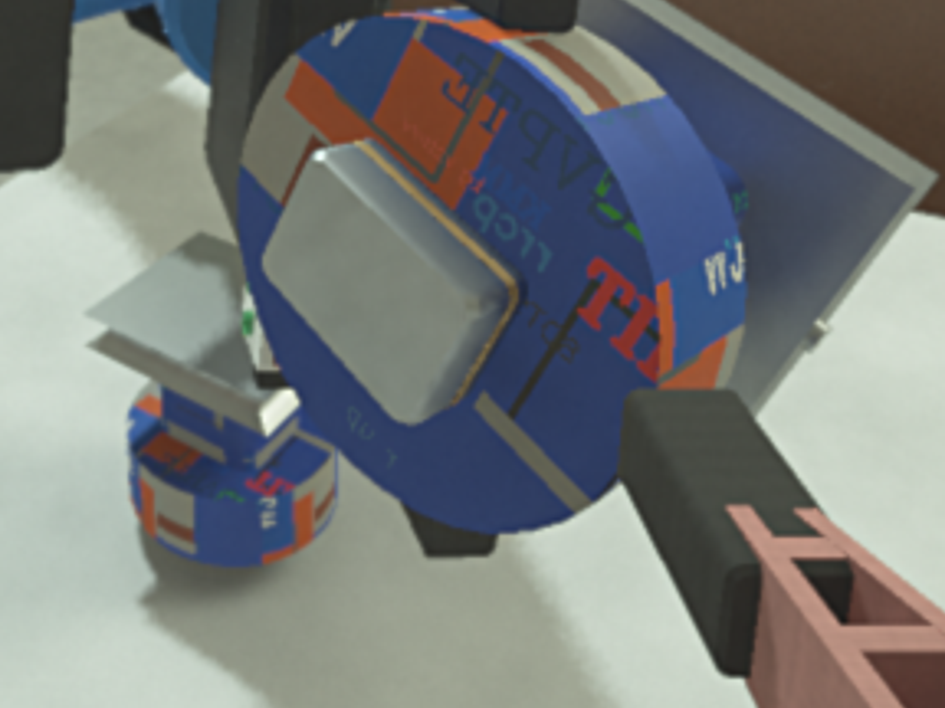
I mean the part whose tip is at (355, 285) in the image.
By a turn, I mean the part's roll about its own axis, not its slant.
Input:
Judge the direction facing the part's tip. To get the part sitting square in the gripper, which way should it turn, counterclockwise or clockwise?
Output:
counterclockwise

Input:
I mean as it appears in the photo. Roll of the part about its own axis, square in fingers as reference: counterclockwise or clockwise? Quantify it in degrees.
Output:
clockwise, 20 degrees
